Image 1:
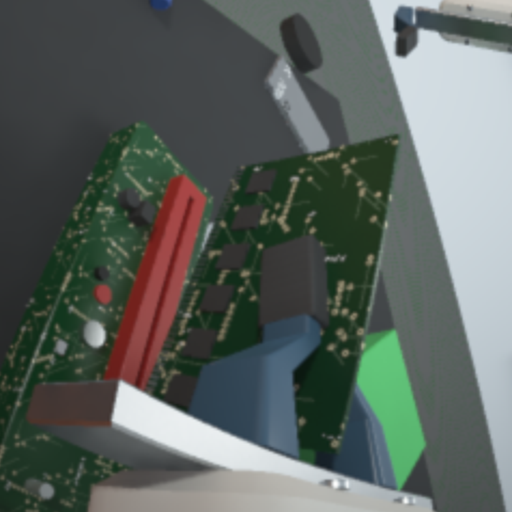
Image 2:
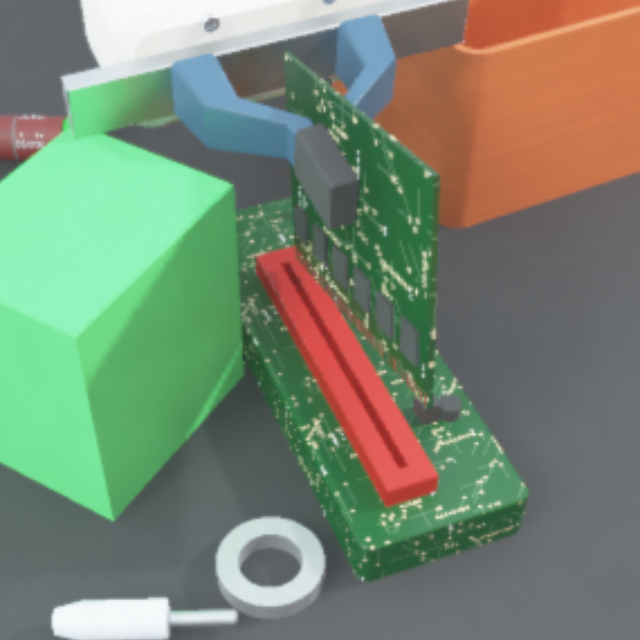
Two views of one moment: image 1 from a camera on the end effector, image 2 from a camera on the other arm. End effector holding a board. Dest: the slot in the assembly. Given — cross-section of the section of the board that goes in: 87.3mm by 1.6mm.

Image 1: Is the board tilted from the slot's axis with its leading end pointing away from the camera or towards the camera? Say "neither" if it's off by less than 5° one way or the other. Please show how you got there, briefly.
If it were straight, the board would be seen about 52° from end-on
It's seen about 43° from end-on
Its rear end leans 52 - 43 = 9° towards the camera, so its leading end points away from the camera
=> away

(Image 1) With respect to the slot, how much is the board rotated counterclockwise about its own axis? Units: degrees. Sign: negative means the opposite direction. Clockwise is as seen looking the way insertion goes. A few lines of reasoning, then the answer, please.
Across its leading end, its midline runs from (141, 401) to (236, 173)
Matched to the slot, that would run from (139, 400) to (237, 175)
So it's rolled about 1° counterclockwise
=> +1

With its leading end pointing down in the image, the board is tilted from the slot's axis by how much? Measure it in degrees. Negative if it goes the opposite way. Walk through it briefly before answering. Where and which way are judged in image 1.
Leading end at (192, 277)
50 mm back along its center line: (335, 274)
If it were straight, that would be at (343, 241)
The difference has a component of 29.1 px down in the image
At about 3.9 px/mm, that's 29.1 / 3.9 = 7.5 mm
Its rear end leans asin(7.5 / 50) = 9° that way, so its leading end points up in the image
=> -9
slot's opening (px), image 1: (162, 298)
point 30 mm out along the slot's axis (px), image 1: (239, 285)
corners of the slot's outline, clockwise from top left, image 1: (189, 198), (193, 202), (132, 424), (125, 421)
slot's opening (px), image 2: (339, 356)
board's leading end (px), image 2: (357, 325)
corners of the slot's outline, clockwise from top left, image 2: (281, 264), (289, 262), (406, 461), (397, 464)
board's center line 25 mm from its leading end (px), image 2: (355, 243)
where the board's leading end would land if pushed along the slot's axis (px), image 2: (355, 362)
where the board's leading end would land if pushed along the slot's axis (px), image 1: (159, 283)

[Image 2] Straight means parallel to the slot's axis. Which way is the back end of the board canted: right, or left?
It's canted left.
